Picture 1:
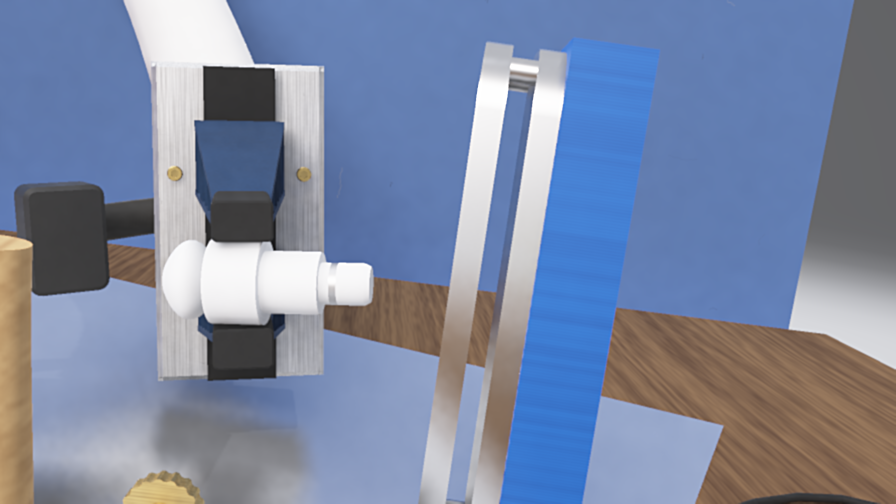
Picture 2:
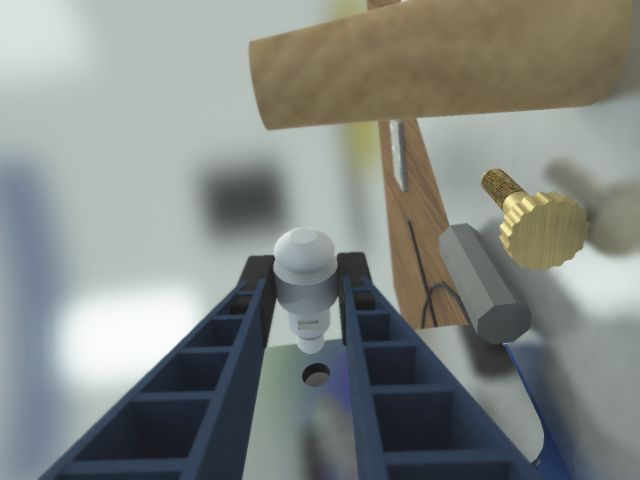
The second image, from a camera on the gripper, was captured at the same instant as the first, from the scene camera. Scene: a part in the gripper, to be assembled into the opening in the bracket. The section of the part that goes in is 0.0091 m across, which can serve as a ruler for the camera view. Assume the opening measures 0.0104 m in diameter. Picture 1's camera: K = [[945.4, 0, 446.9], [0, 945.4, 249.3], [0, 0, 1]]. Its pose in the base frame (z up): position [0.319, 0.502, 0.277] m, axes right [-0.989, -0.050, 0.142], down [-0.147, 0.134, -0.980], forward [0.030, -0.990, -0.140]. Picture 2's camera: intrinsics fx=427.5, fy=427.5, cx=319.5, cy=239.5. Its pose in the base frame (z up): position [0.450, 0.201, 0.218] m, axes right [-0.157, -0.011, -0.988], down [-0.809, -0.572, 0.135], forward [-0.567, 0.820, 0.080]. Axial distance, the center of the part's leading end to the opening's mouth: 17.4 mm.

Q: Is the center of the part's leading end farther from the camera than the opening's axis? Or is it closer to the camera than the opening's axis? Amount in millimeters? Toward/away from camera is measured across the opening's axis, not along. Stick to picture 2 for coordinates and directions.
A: 1.4 mm closer
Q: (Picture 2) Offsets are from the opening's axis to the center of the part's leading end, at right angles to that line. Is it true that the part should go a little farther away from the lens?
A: Yes
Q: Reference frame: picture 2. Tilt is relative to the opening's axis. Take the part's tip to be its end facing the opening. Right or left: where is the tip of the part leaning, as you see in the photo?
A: left
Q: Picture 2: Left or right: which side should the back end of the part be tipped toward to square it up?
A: Left
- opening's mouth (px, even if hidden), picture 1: (450, 292)
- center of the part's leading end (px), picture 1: (371, 284)
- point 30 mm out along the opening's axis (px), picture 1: (313, 272)
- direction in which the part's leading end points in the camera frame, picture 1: [1.00, 0.03, -0.05]
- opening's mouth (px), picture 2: (316, 374)
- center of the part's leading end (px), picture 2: (311, 344)
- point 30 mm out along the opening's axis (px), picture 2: (301, 316)
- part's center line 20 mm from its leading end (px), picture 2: (308, 301)
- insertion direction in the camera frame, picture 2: [0.16, 0.81, 0.57]
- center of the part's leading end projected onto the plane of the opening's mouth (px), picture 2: (319, 376)
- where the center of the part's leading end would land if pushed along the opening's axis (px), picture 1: (450, 296)
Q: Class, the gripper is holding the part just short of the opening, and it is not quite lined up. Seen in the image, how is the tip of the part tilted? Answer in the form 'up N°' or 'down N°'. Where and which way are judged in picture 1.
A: up 7°
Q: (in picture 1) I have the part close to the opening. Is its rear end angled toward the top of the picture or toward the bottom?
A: Bottom
